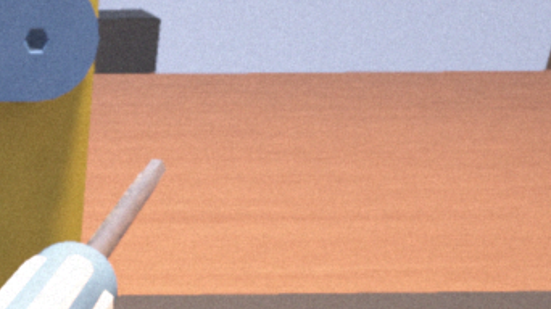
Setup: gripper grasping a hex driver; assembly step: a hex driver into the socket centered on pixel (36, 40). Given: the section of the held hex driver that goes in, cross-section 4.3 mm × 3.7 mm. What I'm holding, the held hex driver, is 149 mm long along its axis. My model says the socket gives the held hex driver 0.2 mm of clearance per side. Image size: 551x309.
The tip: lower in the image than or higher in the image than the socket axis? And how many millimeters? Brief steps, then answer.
Tip at [156, 168], socket at [36, 40]
Gap along the axis ≈ 3.9 mm
Pushed straight in, it lands at [153, 163]
Its miss has a component of 122.9 px toward the bottom of the picture
Scale that way ≈ 4.99 px/mm
Offset = 122.9 / 4.99 = 24.6 mm
Answer: Lower, 24.6 mm

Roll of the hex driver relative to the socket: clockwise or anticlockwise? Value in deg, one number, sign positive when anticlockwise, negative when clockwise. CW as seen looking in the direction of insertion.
0

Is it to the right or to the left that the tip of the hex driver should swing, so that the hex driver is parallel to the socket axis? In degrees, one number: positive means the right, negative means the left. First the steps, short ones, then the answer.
Tip at [156, 168]
50 mm back along its center line: [107, 236]
If it were straight, that would be at [210, 243]
The difference has a component of 99.2 px to the left
At about 5.99 px/mm, that's 99.2 / 5.99 = 16.6 mm
Its back end leans asin(16.6 / 50) = 19° that way, so its tip points to the right
Answer: -19
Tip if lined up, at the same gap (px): [38, 43]
